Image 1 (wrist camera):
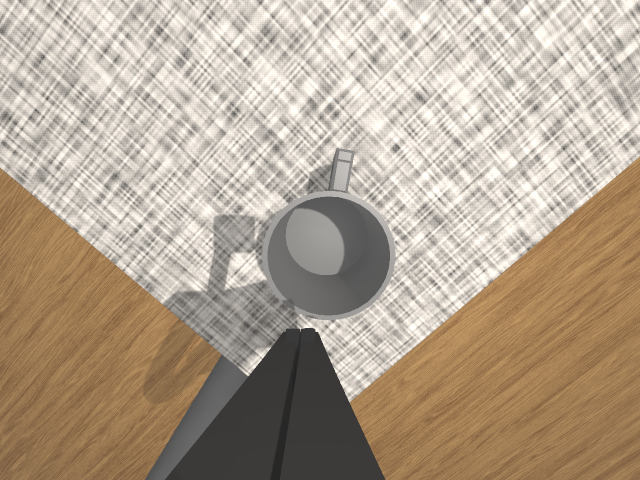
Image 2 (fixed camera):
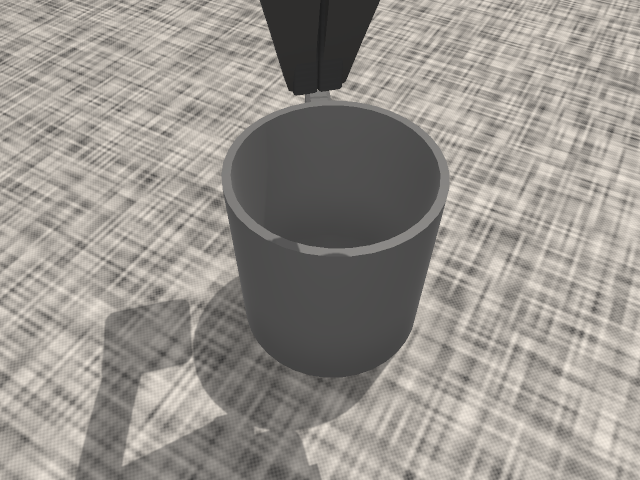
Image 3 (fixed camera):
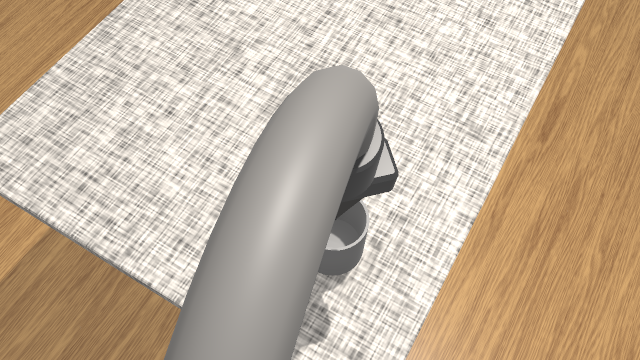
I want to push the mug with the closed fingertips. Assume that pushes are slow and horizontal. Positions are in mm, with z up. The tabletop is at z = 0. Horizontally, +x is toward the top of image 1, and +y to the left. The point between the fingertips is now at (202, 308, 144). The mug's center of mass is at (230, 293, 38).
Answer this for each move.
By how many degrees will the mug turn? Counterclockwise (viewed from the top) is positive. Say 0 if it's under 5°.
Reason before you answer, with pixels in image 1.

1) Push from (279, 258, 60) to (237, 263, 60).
Center of mass: (328, 236)
Path: (378, 175) to (368, 233)
Looking along the push, its line passes 29 mm left of the center of mass.
Pushing on the left turns it clockwise.
Answer: -24
